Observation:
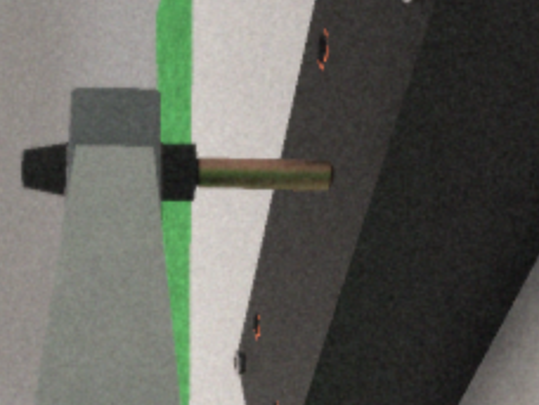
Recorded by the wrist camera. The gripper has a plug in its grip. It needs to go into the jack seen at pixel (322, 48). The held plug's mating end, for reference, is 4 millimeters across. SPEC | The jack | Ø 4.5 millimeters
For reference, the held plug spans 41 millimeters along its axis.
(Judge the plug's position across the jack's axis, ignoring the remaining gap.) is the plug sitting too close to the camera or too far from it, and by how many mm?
too close to the camera, 23.3 mm
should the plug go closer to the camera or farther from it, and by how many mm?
farther from the camera, 23.3 mm
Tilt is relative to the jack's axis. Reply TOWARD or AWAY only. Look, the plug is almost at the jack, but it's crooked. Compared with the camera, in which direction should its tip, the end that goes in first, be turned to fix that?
AWAY
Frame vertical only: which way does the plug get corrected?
Toward the top
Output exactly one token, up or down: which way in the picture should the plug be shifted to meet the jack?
up
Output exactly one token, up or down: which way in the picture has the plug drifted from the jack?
down
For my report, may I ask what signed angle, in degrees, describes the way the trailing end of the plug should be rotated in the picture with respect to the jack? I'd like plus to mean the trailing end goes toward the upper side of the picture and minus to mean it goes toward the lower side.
-1.8°
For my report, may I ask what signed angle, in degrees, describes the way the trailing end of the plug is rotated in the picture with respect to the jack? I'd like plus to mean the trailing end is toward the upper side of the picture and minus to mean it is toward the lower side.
+1.8°
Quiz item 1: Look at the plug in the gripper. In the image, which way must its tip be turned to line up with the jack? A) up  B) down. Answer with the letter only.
A
